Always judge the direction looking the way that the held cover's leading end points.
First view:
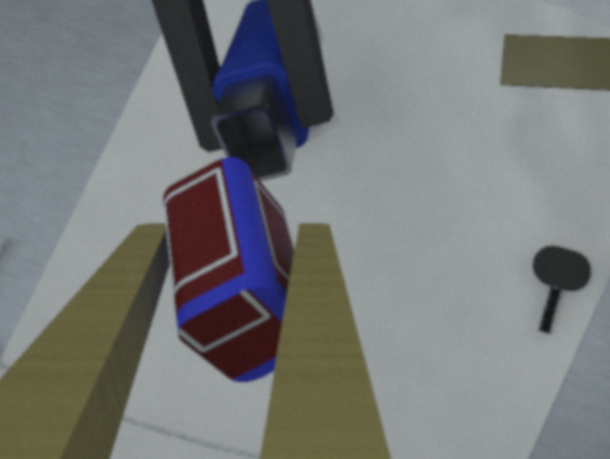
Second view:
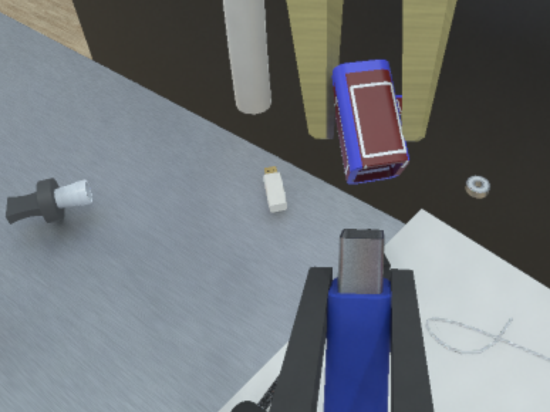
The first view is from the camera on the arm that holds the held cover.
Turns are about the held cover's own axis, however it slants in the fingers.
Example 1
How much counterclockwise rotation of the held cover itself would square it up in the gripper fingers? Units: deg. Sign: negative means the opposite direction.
-23
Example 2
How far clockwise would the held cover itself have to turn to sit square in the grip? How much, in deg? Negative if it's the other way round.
+23
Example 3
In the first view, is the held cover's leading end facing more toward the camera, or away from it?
Away
